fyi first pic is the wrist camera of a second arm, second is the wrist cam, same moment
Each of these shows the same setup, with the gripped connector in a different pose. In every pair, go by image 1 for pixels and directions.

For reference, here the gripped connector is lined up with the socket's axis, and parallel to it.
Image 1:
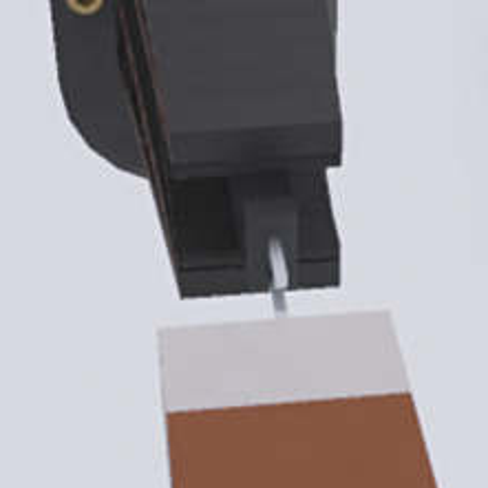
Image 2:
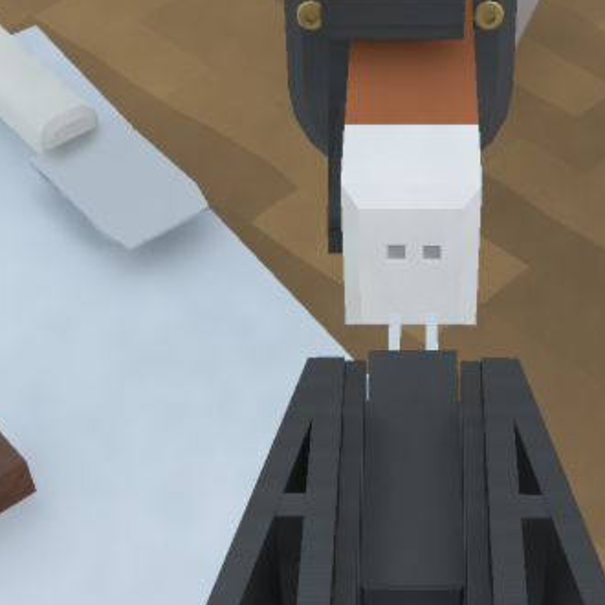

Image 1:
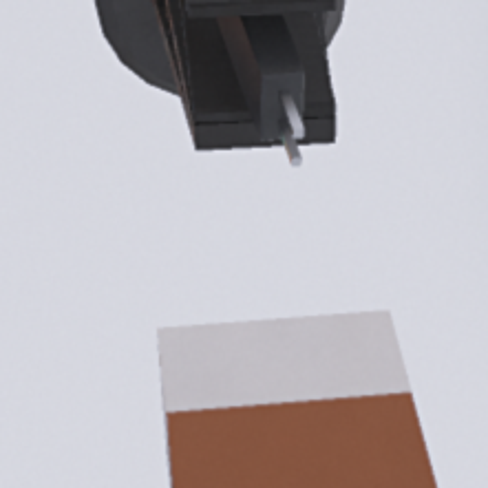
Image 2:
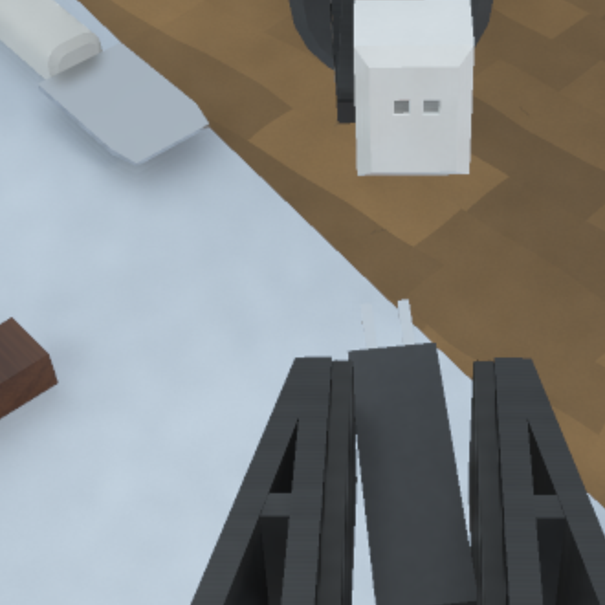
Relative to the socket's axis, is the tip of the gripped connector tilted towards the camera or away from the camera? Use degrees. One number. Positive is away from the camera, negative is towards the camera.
7
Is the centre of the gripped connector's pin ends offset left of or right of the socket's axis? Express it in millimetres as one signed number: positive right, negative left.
4
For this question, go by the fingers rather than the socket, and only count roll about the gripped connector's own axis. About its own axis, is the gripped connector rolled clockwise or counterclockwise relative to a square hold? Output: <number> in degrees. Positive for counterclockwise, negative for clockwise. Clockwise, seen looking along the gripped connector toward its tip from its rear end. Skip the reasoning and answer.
1
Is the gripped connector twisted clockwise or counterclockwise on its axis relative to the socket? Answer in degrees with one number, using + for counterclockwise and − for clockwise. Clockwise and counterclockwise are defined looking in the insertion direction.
2
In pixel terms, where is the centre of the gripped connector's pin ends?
(297, 147)

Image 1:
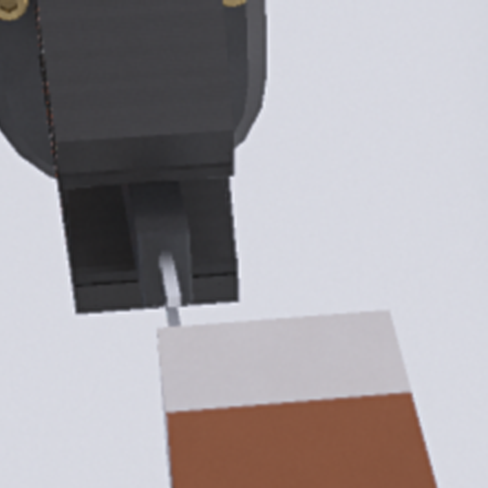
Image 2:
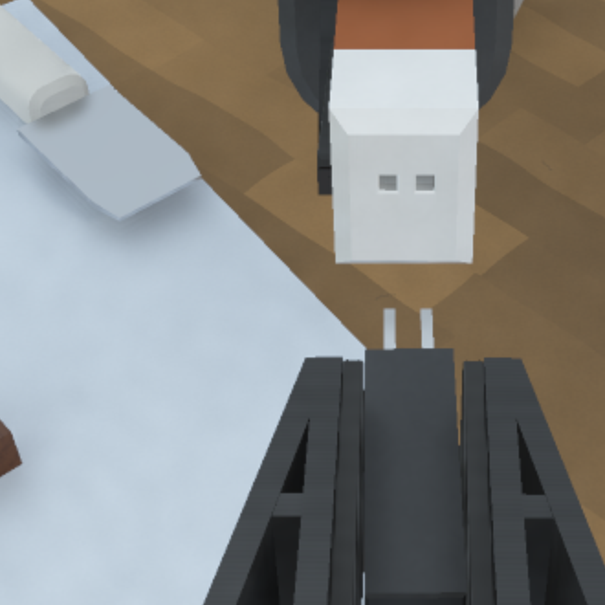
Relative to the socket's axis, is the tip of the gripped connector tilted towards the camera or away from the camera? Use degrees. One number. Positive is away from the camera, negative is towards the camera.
2
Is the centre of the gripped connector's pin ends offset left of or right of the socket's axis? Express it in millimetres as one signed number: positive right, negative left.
-9
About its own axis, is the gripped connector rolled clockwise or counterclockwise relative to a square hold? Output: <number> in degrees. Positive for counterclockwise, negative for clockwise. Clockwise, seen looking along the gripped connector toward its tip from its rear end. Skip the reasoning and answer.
0
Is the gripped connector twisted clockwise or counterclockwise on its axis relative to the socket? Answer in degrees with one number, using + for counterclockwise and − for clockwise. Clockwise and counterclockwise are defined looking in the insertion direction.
0
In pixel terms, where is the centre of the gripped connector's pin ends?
(175, 318)
